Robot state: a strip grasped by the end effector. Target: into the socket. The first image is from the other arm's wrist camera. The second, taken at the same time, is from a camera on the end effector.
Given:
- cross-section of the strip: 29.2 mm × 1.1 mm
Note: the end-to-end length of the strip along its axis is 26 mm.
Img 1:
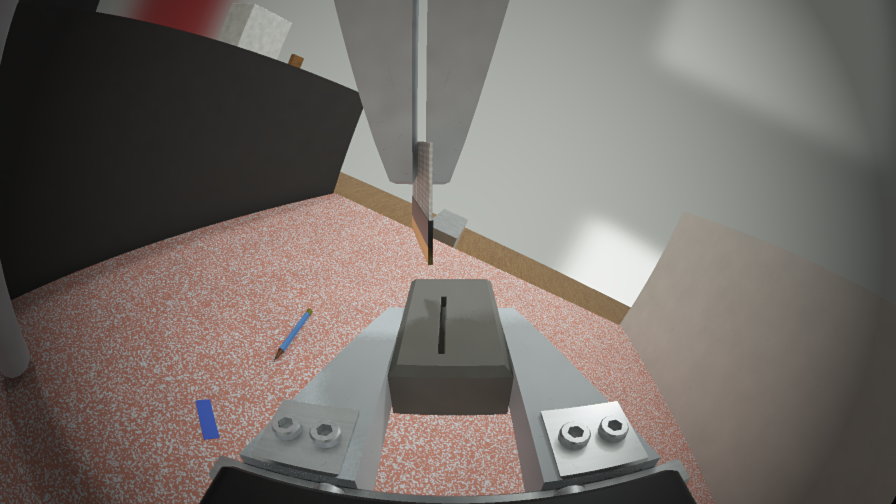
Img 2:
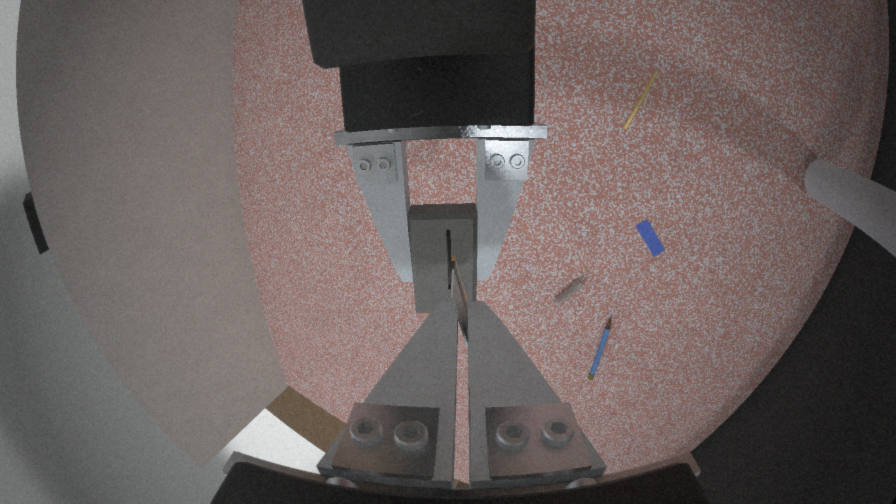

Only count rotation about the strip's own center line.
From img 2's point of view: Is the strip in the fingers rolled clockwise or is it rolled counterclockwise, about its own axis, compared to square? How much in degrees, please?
13° counterclockwise

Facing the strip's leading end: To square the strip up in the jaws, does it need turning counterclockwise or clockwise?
counterclockwise

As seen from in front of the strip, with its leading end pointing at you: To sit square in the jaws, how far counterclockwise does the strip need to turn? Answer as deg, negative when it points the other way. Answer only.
13

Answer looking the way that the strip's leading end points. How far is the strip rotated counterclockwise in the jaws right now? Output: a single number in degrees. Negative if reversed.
13
